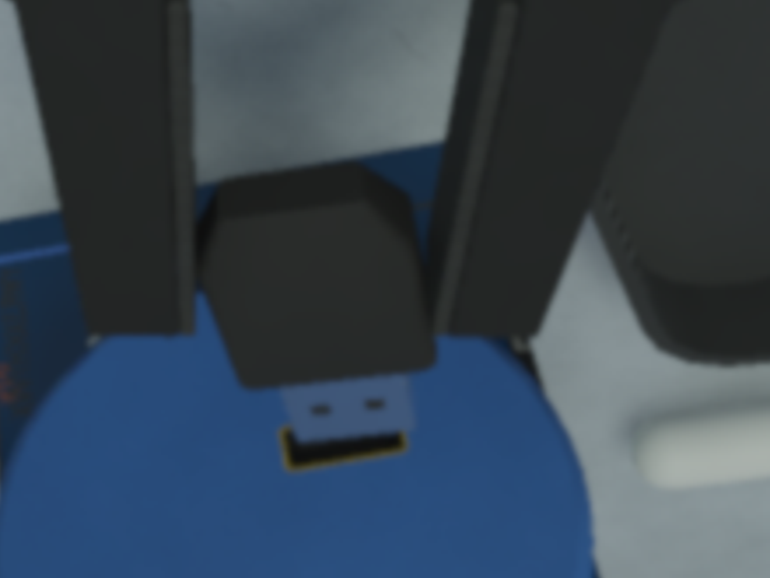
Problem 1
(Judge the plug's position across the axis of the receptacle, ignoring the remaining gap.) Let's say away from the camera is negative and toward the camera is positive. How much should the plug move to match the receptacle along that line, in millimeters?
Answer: -2.6 mm

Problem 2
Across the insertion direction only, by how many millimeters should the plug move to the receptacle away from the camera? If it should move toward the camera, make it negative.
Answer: +2.6 mm

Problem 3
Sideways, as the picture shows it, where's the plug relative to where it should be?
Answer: Too far right

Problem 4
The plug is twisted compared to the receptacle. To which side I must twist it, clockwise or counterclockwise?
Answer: Counterclockwise

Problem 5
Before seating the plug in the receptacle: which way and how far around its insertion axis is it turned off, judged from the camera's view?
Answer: clockwise 8°

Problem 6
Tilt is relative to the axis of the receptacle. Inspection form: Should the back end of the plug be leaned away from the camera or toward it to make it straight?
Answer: The back end should be leaned 2° toward the camera.

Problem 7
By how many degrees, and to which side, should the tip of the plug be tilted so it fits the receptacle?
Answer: 6° to the left

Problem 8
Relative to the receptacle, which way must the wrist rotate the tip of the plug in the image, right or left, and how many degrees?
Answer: Left, 6 degrees
